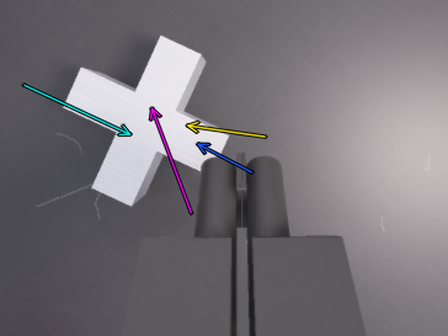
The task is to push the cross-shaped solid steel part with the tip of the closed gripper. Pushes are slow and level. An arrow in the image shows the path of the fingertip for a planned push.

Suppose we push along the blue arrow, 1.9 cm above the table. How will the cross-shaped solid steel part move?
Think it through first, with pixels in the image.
The push goes from [252, 172] to [198, 144].
In the image, it goes mostly left.
The center of mass is at [152, 121].
The push's line passes through the center of mass.
Pushing left, through the center of mass, slides it with almost no turn.
Answer: It slides along with almost no turn.
